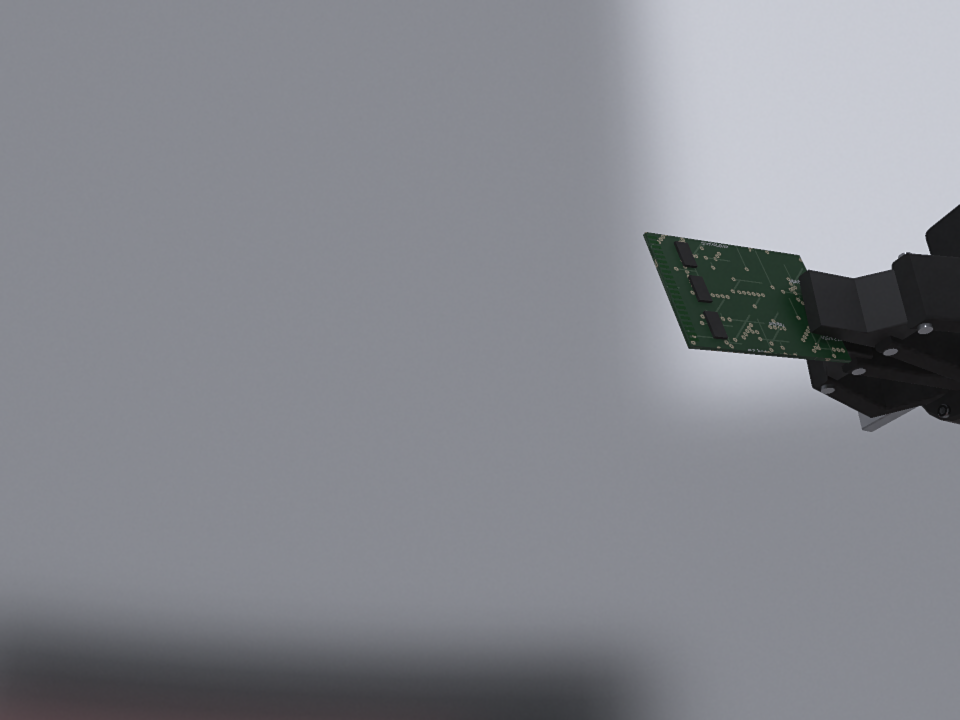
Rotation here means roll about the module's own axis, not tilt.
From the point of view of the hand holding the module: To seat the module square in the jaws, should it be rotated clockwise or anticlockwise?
Anticlockwise
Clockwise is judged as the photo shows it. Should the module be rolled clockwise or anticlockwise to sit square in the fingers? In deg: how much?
9° clockwise
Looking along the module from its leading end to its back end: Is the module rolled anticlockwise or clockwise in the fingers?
Anticlockwise
